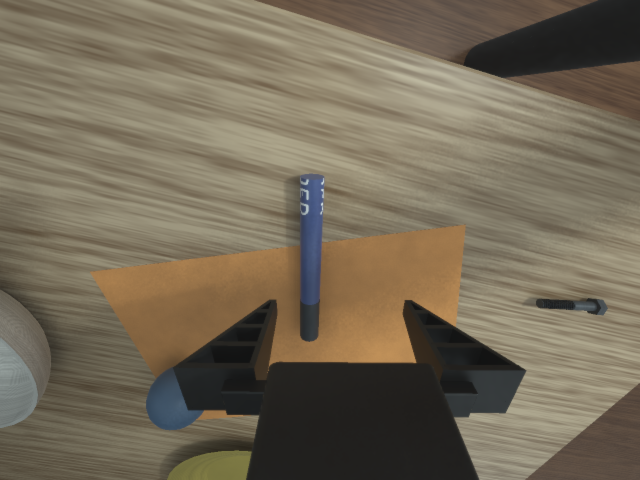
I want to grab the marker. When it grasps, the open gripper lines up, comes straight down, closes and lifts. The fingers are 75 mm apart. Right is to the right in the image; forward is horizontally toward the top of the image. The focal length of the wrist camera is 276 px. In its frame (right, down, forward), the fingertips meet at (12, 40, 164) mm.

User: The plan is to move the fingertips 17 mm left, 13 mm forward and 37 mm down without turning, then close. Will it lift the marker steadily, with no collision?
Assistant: No.
